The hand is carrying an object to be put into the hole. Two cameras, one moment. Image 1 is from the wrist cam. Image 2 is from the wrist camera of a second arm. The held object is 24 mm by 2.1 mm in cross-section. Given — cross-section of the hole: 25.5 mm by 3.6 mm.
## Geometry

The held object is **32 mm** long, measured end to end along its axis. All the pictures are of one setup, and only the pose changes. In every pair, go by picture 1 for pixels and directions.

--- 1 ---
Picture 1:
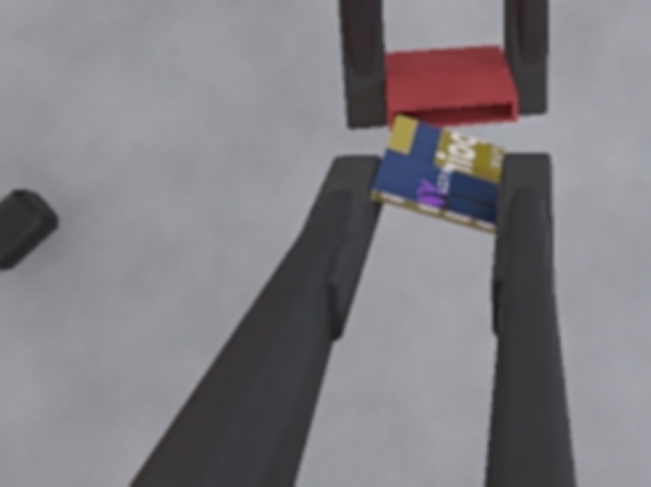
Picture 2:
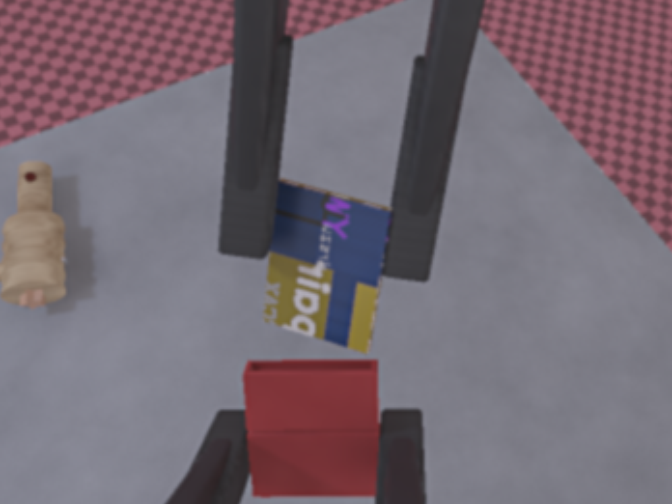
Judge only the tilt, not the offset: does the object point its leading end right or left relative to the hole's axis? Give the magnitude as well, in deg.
9.0 degrees right

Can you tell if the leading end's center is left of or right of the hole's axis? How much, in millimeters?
1 mm left

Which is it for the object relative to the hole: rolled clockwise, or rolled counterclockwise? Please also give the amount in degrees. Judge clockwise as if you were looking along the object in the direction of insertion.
18.6 degrees clockwise

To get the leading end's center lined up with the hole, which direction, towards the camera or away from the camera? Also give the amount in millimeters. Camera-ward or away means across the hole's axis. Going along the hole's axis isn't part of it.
2 mm towards
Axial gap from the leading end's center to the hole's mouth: 6 mm

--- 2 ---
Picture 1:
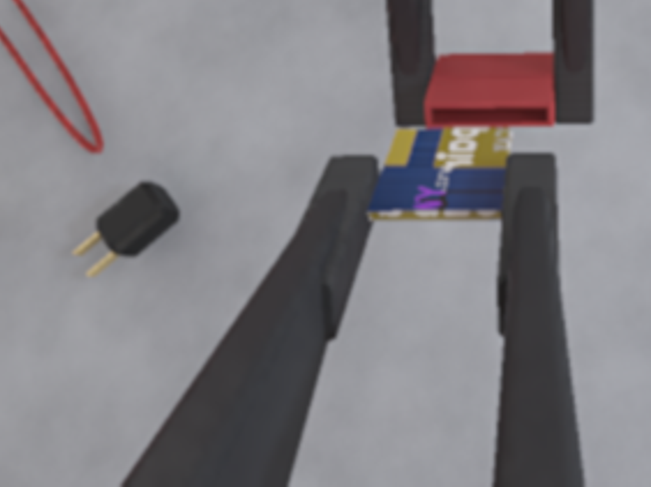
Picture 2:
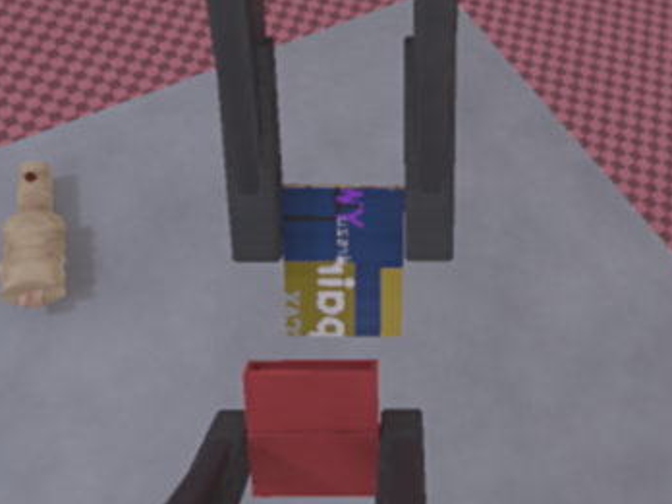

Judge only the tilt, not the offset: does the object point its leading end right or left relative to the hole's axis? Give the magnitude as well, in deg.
0.9 degrees right

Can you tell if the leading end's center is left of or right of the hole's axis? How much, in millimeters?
7 mm left

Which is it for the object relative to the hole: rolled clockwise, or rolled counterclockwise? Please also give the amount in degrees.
0.0 degrees

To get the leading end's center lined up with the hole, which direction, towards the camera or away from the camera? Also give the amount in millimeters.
2 mm towards
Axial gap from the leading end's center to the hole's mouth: 7 mm
